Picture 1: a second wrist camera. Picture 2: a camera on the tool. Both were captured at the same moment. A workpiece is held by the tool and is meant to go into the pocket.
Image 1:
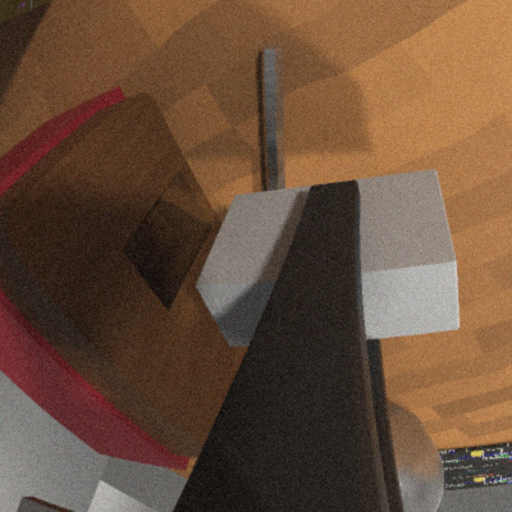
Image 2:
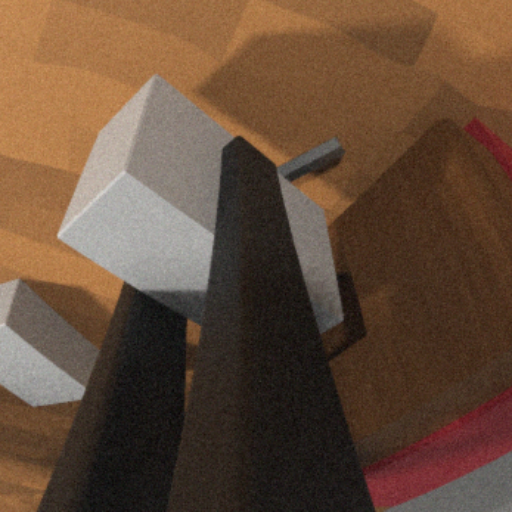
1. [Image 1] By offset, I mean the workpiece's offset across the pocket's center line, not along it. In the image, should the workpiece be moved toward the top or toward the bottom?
Top
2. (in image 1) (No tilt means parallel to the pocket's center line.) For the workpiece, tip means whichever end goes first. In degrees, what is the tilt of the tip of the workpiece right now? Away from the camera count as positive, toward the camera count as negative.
-8°
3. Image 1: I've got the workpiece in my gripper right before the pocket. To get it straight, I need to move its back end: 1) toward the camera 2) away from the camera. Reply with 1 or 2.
1
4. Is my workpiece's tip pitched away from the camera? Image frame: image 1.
No.
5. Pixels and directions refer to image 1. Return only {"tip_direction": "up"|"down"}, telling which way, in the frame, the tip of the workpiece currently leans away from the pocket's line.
{"tip_direction": "up"}
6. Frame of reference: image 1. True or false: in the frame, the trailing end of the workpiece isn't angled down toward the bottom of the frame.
False
